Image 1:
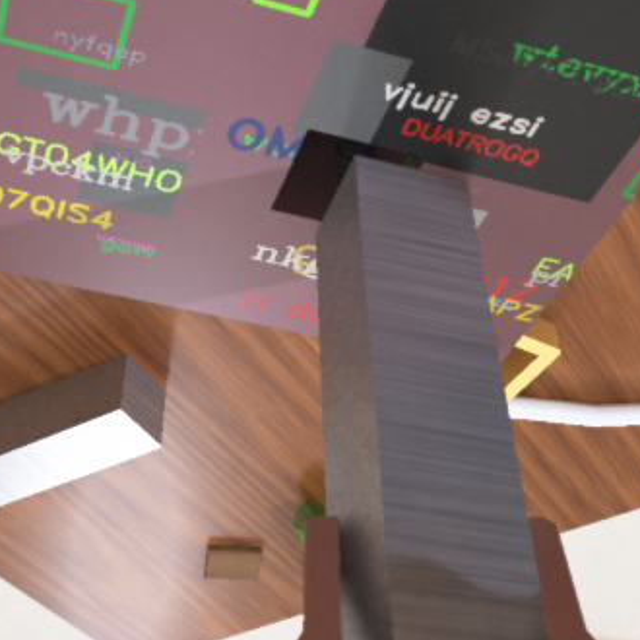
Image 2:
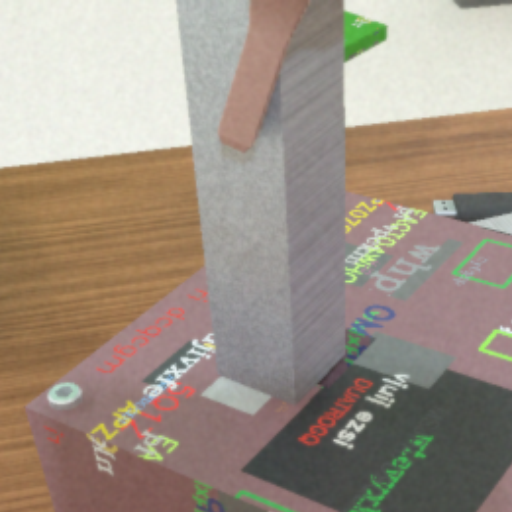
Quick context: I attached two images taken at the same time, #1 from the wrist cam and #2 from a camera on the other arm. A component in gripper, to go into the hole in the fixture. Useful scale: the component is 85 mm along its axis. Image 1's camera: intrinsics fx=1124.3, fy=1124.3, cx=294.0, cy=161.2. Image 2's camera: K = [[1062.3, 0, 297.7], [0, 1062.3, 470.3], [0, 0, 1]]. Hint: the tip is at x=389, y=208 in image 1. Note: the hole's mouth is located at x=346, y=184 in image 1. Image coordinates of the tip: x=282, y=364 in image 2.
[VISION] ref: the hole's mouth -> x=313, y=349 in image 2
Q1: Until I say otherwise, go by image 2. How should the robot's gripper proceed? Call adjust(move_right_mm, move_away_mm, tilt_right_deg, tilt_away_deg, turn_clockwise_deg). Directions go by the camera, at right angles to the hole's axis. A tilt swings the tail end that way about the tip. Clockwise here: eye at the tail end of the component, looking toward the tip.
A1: adjust(6.3, 5.1, -1, 2, 0)
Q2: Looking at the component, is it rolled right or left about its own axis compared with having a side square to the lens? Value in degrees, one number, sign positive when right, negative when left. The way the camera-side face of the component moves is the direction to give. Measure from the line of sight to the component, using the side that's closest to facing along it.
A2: -36
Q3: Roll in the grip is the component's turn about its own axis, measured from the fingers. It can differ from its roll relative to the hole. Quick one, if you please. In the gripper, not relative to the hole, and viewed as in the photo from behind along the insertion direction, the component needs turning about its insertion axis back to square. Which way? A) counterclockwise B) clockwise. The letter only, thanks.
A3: A
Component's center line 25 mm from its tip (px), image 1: x=403, y=341
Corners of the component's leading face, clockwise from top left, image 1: x=355, y=154, x=467, y=180, x=421, y=256, x=315, y=234
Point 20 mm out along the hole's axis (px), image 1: x=349, y=290
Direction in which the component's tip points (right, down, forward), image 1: [-0.02, -0.69, 0.72]
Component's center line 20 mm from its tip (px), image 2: x=277, y=276
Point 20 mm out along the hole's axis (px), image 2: x=308, y=260
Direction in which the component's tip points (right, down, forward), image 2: [0.03, 0.71, 0.70]
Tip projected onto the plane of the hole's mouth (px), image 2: x=282, y=366
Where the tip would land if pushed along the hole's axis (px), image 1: x=389, y=205
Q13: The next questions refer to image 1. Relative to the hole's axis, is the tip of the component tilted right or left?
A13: Left
